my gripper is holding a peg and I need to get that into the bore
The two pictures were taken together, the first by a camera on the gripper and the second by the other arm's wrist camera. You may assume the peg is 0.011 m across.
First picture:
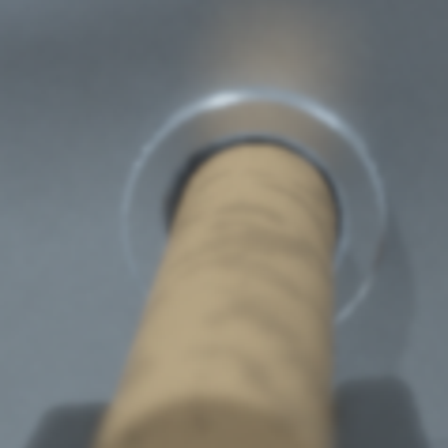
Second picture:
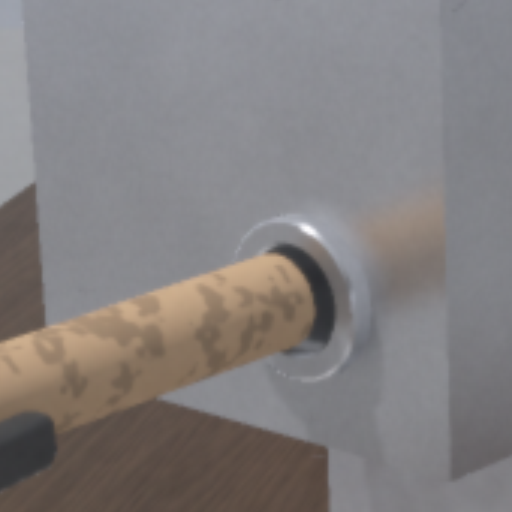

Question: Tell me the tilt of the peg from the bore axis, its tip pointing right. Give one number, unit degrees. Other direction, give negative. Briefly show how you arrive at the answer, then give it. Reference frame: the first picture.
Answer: Tip at (257, 221)
50 mm back along its center line: (219, 442)
If it were straight, that would be at (220, 442)
The difference has a component of 0.8 px left
At about 20.5 px/mm, that's 0.8 / 20.5 = 0.0 mm
Its back end leans asin(0.0 / 50) = 0° that way
Answer: 0
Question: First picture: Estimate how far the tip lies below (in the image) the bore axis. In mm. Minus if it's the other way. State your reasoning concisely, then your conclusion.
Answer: Tip at (257, 221), bore at (254, 224)
Gap along the axis ≈ 2.4 mm
Pushed straight in, it lands at (258, 214)
Its miss has a component of 9.5 px up in the image
Scale that way ≈ 13.53 px/mm
Offset = 9.5 / 13.53 = 0.7 mm
Answer: -0.7
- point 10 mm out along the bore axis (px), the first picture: (248, 256)
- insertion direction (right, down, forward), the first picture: [-0.07, -0.13, 0.99]
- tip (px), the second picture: (277, 300)
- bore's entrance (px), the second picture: (290, 300)
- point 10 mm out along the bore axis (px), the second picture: (228, 322)
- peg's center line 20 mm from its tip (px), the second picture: (149, 345)
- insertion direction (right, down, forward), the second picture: [0.80, -0.26, 0.55]
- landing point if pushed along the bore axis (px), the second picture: (292, 295)
